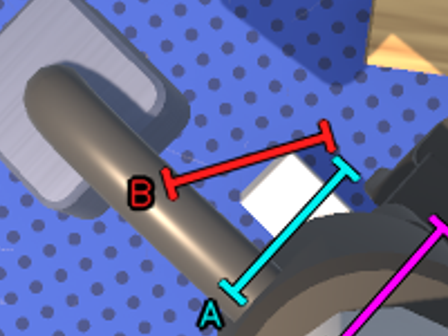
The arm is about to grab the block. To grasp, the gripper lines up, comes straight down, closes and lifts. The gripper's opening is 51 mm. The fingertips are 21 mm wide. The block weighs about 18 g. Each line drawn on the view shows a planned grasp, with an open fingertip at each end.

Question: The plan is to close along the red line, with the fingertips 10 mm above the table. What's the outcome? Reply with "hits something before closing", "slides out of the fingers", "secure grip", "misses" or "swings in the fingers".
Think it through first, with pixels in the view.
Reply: Open fingertips: (169, 183) and (327, 136)
Way in: clear.
The fingers overlap it by 19 mm from their tips.
They meet a corner or a slope.
That's too steep for friction to hold.
Answer: slides out of the fingers
